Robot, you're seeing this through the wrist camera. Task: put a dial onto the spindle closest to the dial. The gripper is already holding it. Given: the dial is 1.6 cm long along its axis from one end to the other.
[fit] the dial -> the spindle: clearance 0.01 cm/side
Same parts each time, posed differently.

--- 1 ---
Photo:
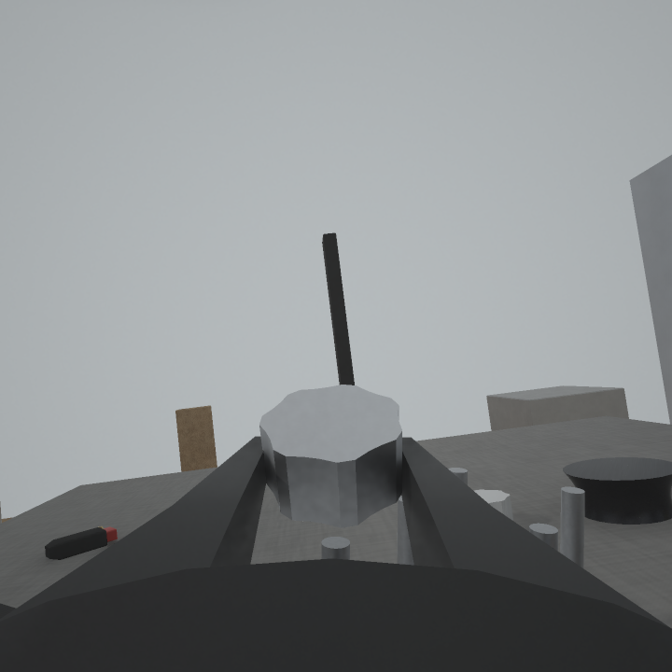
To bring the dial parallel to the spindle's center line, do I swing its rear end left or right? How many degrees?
Right, 3.2°

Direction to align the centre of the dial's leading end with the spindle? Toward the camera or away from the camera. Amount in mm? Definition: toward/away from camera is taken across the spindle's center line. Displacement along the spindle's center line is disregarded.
Toward, 3 mm

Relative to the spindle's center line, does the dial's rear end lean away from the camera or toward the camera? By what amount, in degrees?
Toward, 21.6°
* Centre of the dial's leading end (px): [335, 479]
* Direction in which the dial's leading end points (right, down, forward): [0.05, 0.92, 0.38]
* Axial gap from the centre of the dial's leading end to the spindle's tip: 13 mm

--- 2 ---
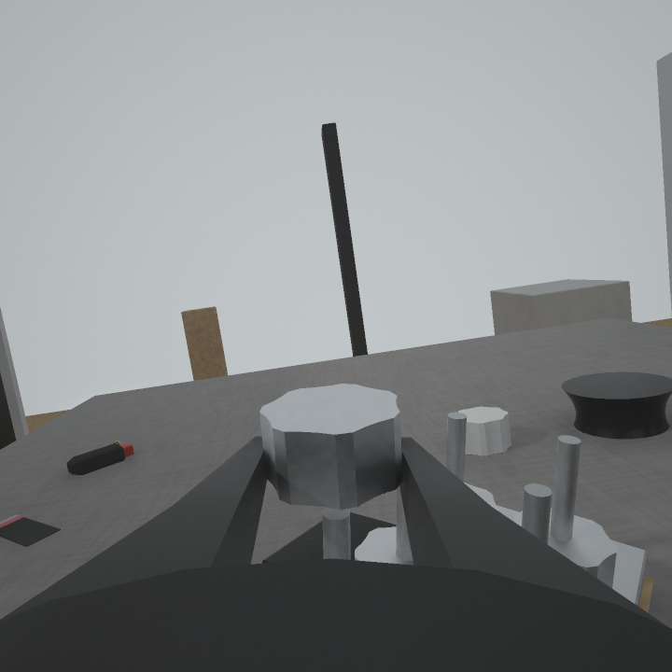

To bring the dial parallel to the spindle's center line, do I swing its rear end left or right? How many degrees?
Right, 2.7°

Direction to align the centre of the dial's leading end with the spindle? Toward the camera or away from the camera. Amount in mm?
0 mm

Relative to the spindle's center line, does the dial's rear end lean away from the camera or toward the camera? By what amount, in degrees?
Away, 0.1°
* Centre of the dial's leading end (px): [335, 473]
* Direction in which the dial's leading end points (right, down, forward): [0.06, 0.97, 0.22]
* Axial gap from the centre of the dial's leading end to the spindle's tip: 10 mm

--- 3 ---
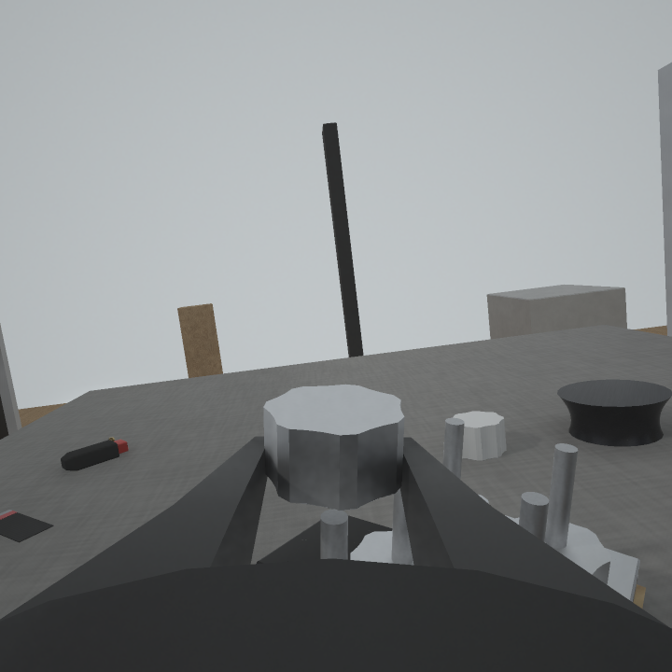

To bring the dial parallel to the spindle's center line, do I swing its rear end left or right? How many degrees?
0.0°

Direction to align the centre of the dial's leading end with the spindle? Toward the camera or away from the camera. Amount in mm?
0 mm

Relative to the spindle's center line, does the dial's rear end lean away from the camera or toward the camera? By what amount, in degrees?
0.0°
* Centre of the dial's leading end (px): [334, 473]
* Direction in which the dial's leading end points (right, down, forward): [-0.01, 0.98, 0.22]
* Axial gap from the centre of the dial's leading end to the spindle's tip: 11 mm

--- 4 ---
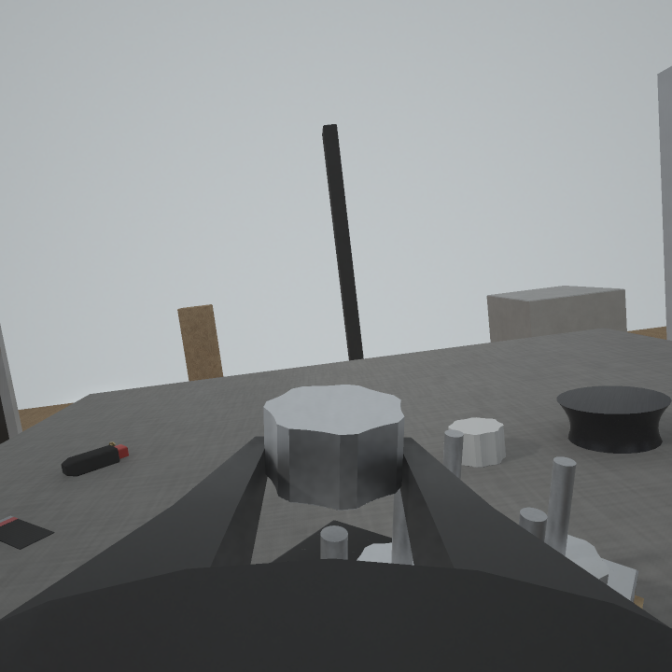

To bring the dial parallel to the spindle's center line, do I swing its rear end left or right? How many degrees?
Left, 0.1°

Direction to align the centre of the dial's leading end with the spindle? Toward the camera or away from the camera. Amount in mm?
0 mm

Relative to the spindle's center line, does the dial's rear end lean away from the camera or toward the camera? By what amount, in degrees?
Away, 0.1°
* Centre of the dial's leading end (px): [334, 473]
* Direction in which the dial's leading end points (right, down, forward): [-0.01, 0.98, 0.22]
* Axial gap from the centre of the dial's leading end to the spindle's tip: 15 mm

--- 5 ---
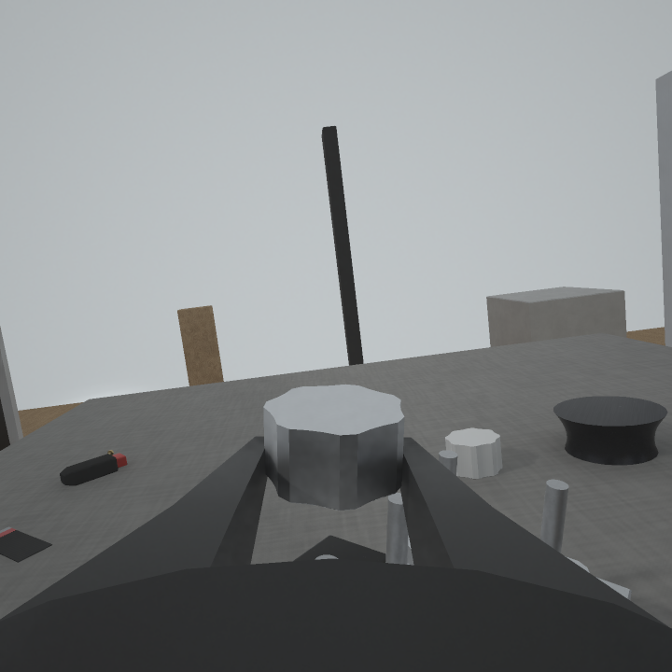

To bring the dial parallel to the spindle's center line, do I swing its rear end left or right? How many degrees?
0.0°

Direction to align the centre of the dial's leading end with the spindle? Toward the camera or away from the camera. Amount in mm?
Toward, 1 mm

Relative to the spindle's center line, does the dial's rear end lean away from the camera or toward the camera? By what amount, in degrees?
0.0°
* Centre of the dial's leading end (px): [334, 473]
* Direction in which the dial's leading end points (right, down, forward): [-0.01, 0.98, 0.22]
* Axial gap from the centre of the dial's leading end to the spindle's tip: 23 mm

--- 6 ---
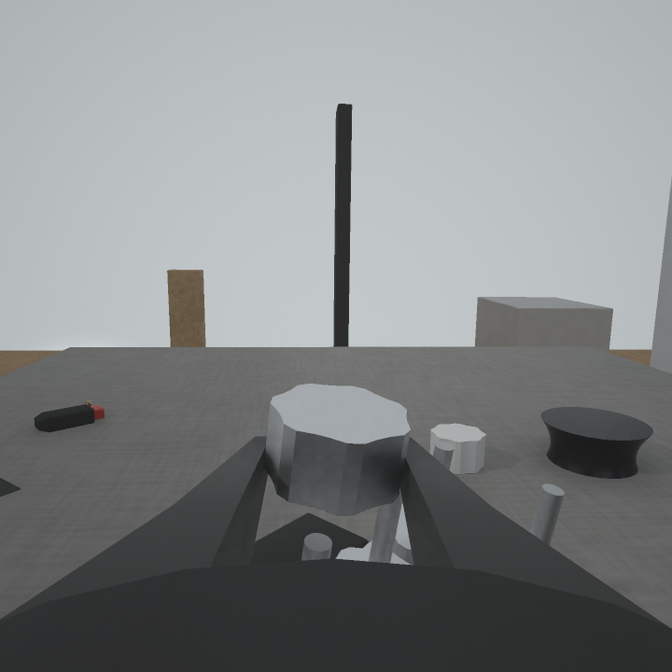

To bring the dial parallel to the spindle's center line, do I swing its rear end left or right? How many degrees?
Right, 0.7°

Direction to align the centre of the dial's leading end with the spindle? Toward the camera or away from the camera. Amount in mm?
Toward, 4 mm

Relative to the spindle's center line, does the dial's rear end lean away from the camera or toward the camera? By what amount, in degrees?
Toward, 0.5°
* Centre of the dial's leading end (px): [332, 475]
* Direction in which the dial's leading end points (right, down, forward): [-0.13, 0.96, 0.26]
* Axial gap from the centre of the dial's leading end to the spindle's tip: 15 mm

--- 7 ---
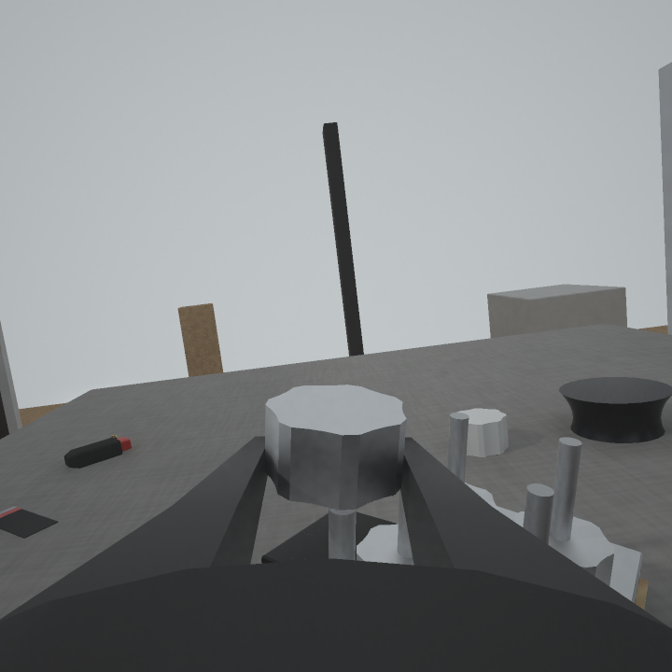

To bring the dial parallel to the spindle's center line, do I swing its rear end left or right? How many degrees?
Left, 2.0°

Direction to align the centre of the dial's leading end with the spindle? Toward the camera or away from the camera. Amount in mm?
Away, 2 mm

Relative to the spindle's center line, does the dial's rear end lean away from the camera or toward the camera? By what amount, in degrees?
Away, 0.1°
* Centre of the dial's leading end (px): [334, 473]
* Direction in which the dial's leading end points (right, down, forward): [-0.04, 0.97, 0.22]
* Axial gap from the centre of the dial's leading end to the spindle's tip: 10 mm
